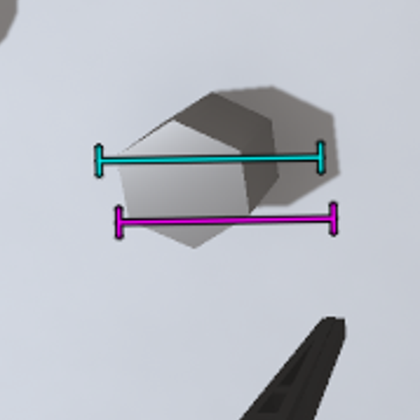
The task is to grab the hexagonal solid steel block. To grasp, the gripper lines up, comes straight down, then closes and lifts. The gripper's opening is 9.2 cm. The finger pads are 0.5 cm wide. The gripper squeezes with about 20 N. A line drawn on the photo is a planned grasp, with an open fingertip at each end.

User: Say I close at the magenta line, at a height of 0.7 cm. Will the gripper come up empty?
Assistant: Yes
